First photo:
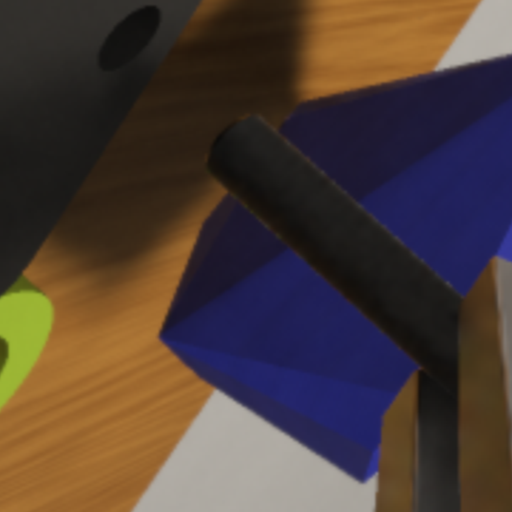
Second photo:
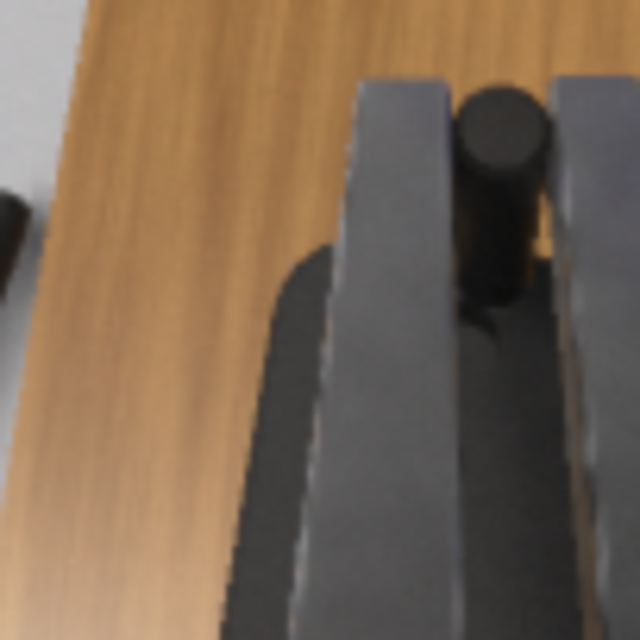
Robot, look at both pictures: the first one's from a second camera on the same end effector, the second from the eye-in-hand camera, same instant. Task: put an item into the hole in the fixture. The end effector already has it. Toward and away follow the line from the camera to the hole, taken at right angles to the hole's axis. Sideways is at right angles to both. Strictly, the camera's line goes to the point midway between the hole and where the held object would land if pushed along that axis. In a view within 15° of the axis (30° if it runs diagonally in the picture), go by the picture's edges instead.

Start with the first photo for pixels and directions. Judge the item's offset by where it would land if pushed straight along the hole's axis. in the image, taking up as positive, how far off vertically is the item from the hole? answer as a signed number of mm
-0.8 mm

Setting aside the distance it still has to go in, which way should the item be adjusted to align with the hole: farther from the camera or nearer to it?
Nearer

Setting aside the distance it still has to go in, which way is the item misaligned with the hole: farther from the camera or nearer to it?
Farther

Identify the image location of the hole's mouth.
(129, 38)

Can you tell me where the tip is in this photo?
(228, 139)

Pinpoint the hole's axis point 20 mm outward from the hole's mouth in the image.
(294, 185)

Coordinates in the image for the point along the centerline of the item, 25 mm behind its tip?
(441, 331)

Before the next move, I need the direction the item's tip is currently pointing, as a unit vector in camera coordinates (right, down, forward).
[-0.74, -0.60, 0.29]

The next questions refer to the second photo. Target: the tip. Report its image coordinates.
(491, 271)

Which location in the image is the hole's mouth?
(458, 338)

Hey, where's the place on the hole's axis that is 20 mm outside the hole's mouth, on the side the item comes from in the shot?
(458, 281)

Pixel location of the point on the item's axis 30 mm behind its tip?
(499, 157)

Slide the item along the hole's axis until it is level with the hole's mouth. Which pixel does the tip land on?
(489, 305)

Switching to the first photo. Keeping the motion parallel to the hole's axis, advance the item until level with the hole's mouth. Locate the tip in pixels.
(138, 58)
